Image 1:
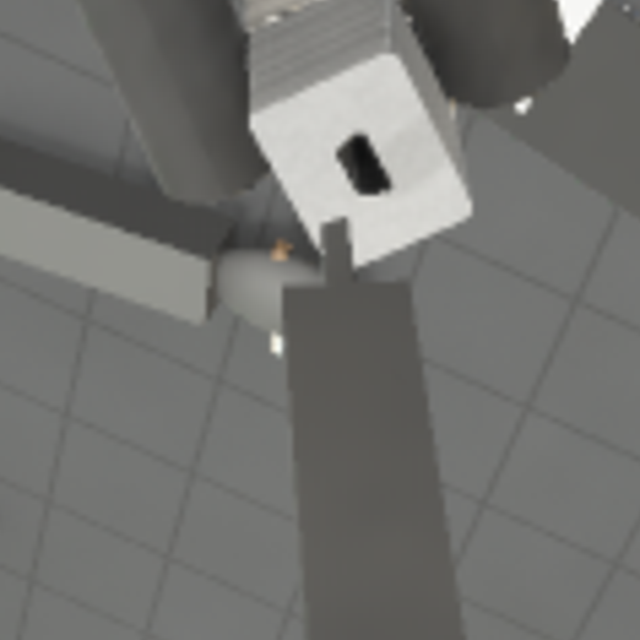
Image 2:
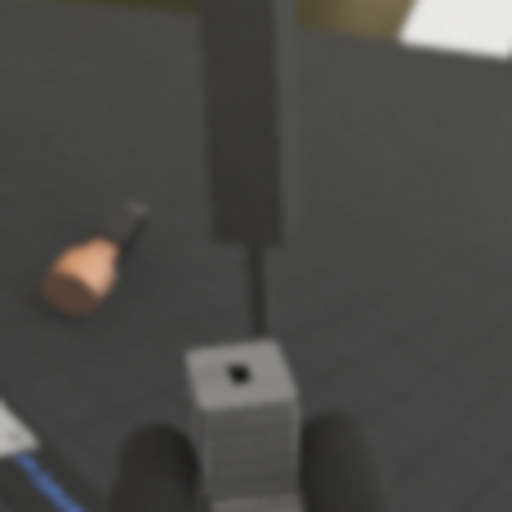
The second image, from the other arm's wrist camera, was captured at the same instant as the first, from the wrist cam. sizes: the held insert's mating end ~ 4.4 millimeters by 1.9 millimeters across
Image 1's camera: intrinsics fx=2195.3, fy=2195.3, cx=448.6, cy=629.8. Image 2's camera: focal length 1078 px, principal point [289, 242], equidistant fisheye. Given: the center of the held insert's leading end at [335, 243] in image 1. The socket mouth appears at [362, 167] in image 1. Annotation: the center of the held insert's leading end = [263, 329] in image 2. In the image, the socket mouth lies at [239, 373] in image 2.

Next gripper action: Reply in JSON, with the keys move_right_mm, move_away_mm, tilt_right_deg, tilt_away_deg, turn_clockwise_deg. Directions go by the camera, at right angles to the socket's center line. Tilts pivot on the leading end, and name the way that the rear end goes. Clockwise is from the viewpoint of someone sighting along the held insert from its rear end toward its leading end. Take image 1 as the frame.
{"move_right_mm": 2.4, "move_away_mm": -3.3, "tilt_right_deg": -1, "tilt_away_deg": -3, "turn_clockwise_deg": -25}
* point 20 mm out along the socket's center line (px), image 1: [378, 314]
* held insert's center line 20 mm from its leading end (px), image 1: [354, 415]
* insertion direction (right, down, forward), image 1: [-0.08, -0.62, 0.78]
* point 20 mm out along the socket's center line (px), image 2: [231, 219]
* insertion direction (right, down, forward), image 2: [0.03, 0.91, 0.41]
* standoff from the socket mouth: 4 mm
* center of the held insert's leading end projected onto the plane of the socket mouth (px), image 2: [264, 361]
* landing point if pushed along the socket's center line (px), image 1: [332, 213]
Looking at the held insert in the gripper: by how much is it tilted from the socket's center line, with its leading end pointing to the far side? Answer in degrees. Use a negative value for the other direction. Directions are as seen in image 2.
-3
